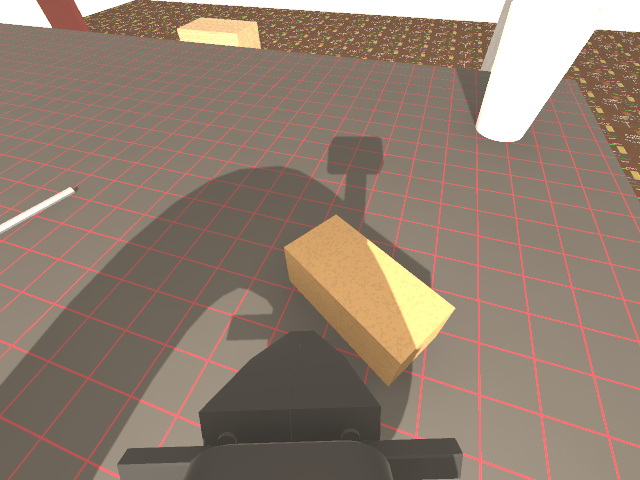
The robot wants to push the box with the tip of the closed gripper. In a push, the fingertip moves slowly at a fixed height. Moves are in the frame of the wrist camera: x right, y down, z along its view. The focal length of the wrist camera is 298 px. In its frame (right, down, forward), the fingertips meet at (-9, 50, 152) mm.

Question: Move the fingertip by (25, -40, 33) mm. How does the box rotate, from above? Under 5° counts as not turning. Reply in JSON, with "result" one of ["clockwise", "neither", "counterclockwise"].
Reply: {"result": "clockwise"}

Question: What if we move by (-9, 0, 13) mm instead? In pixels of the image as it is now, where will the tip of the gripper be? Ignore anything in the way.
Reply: (288, 329)

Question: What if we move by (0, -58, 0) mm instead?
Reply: (302, 222)

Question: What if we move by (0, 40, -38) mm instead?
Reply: (296, 473)

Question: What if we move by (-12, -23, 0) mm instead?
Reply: (279, 291)
